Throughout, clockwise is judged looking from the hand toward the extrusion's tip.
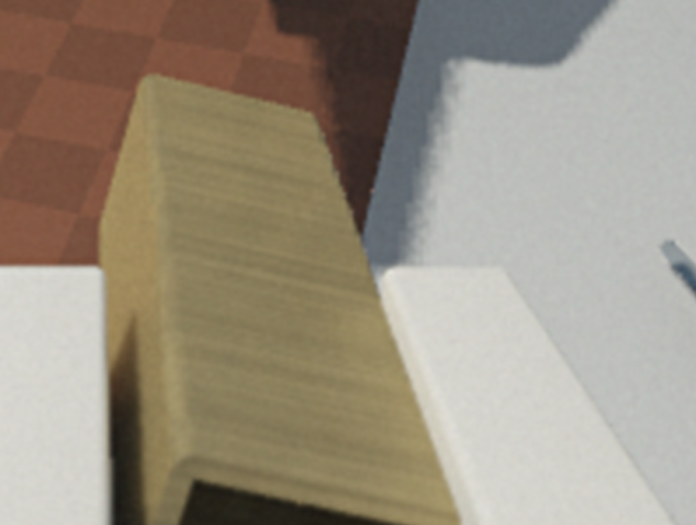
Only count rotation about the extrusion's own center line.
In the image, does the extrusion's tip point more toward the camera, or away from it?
away
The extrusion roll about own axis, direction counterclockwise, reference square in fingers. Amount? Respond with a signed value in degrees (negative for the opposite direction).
-14
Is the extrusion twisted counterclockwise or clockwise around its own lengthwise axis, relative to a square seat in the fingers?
clockwise
